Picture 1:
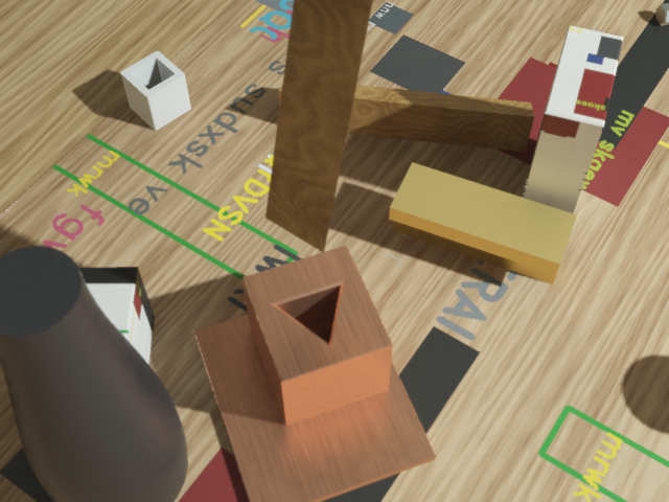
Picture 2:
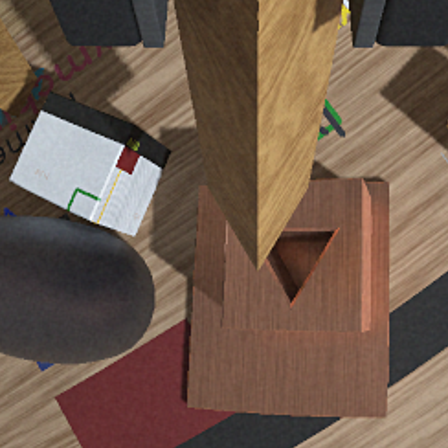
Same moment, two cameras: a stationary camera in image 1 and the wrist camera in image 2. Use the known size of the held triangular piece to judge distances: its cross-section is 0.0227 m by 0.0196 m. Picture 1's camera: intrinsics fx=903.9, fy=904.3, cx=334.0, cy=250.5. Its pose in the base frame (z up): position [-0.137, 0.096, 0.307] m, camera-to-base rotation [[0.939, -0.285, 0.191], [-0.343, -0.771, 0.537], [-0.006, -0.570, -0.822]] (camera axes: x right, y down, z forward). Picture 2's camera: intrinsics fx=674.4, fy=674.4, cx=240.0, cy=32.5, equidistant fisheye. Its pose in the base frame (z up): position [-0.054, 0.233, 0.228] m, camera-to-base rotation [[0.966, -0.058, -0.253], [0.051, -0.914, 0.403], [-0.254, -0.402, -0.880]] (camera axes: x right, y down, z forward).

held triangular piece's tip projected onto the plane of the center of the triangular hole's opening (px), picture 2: x=292, y=237
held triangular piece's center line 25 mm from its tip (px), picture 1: x=318, y=160
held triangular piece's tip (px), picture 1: x=306, y=225
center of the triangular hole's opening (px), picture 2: x=292, y=254
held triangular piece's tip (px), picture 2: x=257, y=215
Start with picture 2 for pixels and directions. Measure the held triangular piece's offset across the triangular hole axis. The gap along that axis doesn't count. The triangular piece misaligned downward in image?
No
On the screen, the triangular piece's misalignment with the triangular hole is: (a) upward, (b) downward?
(a) upward
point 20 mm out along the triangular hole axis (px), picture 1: x=313, y=278
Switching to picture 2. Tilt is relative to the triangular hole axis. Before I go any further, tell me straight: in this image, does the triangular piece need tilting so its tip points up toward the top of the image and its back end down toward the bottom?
Yes
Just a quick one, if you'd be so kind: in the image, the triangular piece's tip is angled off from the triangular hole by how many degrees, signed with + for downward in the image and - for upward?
+8°
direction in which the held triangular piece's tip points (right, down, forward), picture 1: [-0.15, 0.73, 0.66]
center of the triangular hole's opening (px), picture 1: x=315, y=309
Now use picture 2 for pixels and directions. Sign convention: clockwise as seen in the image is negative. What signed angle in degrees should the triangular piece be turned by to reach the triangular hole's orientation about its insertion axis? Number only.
-3
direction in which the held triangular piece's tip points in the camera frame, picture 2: [0.02, 0.54, 0.84]
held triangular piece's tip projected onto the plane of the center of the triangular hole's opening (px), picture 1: x=310, y=298
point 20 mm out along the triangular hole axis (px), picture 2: x=277, y=247
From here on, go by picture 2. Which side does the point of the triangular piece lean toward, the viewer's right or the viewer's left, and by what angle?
The viewer's left, 13°
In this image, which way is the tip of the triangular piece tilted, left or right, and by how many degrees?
Left, 13 degrees
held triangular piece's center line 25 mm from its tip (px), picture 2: x=258, y=176
